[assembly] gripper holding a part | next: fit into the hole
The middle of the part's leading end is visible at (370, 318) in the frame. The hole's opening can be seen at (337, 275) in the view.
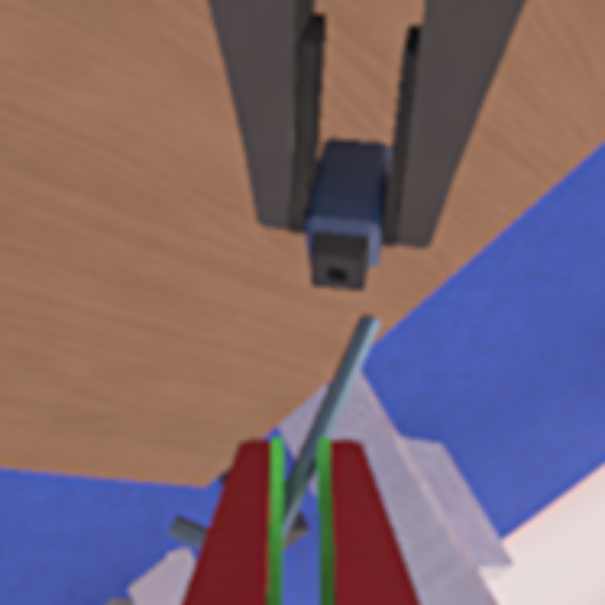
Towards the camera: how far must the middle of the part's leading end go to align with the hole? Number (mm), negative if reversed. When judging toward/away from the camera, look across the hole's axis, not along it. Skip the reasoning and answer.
-0.5

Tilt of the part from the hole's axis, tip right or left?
right

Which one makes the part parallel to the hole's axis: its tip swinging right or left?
left

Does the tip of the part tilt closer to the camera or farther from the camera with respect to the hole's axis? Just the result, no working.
closer

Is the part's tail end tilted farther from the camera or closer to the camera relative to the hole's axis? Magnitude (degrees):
farther, 17 degrees

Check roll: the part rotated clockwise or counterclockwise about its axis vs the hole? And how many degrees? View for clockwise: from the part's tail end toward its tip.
Can't tell exactly from this view: probably between 23 degrees clockwise and 35 degrees counterclockwise. I'd look again from closer, or from another side.

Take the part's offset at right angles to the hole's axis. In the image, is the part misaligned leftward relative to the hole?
No

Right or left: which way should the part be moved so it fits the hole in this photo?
left

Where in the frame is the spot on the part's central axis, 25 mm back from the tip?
(297, 484)

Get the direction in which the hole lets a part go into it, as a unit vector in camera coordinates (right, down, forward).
[0.16, -0.80, 0.58]

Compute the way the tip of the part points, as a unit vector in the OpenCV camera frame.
[0.40, -0.87, 0.29]

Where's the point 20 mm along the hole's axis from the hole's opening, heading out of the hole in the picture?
(315, 393)

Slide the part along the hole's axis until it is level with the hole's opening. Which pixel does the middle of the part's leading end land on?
(376, 279)

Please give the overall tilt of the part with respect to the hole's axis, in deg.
22 degrees
